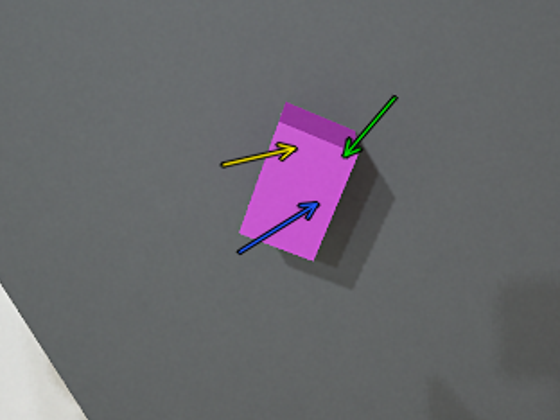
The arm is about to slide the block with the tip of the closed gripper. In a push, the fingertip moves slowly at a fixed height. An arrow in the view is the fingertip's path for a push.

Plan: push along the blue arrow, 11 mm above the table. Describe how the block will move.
It slides, and turns counterclockwise by about 25° (seen from above).
